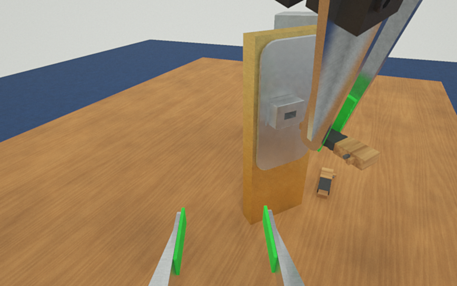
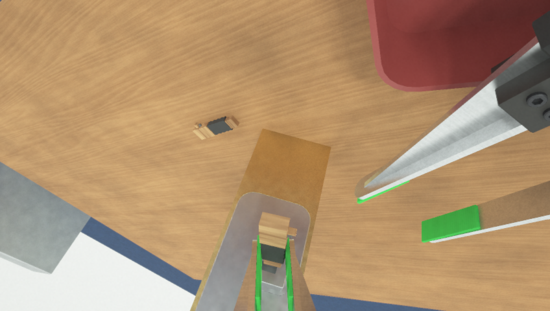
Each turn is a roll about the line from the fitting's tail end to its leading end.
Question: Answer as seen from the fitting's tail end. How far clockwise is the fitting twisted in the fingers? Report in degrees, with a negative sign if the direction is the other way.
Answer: +15

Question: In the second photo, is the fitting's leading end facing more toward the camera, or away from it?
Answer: away
